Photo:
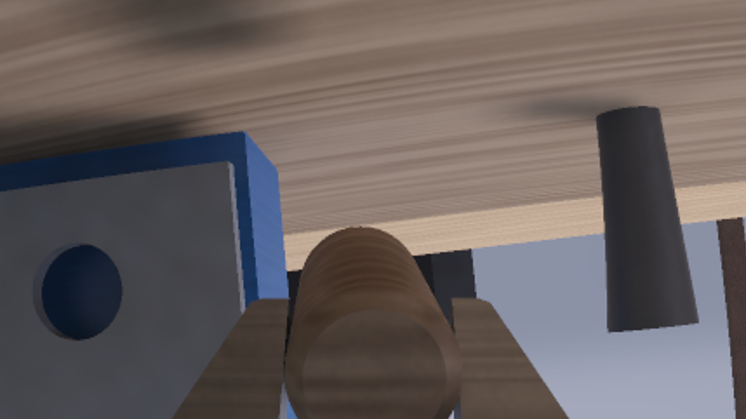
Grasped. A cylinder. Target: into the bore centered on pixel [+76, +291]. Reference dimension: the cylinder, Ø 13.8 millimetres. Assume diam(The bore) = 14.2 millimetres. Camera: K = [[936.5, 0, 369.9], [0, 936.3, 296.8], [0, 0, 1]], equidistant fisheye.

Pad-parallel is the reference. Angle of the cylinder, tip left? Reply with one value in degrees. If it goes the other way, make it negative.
2

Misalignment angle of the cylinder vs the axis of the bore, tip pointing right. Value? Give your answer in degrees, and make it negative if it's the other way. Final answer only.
-5

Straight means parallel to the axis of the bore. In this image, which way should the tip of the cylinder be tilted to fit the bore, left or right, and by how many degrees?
Right, 5 degrees

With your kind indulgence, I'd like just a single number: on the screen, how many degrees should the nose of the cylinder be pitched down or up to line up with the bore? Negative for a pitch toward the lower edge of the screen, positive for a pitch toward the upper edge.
-14°

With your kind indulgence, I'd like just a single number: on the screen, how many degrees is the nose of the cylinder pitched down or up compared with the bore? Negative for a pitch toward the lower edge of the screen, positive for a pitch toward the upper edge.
+14°

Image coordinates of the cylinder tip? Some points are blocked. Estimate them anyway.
[359, 283]

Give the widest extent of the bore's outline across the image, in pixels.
98 px

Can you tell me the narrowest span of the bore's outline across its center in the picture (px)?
89 px

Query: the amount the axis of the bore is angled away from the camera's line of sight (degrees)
21°

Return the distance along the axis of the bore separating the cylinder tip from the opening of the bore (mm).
20.1 mm

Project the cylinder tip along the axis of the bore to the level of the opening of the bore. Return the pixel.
[368, 291]

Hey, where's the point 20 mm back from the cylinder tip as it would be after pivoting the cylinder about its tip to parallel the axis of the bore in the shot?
[347, 273]

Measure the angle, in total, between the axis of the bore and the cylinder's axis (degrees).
15°
